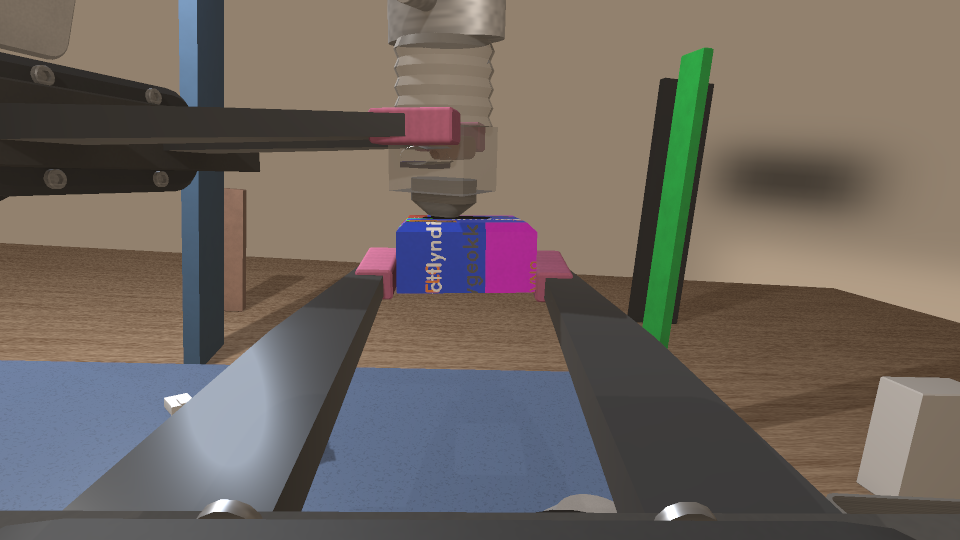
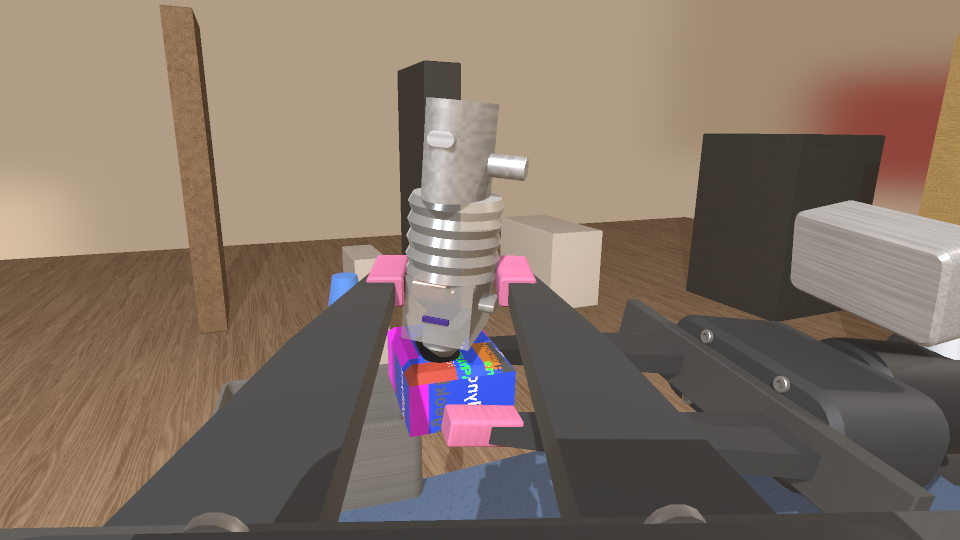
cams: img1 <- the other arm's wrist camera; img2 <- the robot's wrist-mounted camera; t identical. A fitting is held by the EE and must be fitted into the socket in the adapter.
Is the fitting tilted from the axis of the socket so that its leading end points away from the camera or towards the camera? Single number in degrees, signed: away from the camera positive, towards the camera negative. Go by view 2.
-1.2
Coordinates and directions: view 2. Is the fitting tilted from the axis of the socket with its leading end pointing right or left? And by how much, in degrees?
3.9° left
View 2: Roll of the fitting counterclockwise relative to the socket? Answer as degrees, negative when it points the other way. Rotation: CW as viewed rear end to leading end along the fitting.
-33.0
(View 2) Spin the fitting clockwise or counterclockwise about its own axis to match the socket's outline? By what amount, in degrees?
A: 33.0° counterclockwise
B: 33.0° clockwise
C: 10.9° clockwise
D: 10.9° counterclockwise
A
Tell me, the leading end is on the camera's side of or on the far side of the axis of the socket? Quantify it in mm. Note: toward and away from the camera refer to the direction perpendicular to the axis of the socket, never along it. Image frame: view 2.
3 mm to the camera's side
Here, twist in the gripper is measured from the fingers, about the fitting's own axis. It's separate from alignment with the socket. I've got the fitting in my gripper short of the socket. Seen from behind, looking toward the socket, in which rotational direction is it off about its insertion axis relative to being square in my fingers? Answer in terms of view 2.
Clockwise
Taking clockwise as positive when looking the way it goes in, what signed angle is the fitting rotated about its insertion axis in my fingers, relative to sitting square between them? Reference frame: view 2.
17.1°
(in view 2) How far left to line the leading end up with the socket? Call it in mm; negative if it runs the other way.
2
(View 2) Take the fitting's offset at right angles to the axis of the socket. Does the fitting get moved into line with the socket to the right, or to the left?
left
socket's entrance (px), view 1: x=457, y=217
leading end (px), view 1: x=443, y=215
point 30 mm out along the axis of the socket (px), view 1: x=457, y=94
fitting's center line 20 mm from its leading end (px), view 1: x=443, y=133
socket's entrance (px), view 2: x=437, y=347
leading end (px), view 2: x=445, y=350
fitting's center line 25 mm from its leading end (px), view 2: x=452, y=257
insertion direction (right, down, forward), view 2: [-0.02, 0.95, 0.32]
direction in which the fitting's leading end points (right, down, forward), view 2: [-0.09, 0.95, 0.29]
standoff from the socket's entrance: 1 mm
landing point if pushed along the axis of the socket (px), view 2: x=445, y=352
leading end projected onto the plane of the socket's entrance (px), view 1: x=443, y=217
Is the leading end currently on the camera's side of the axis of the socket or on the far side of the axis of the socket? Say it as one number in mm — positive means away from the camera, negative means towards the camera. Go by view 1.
-2
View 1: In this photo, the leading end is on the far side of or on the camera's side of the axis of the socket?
camera's side
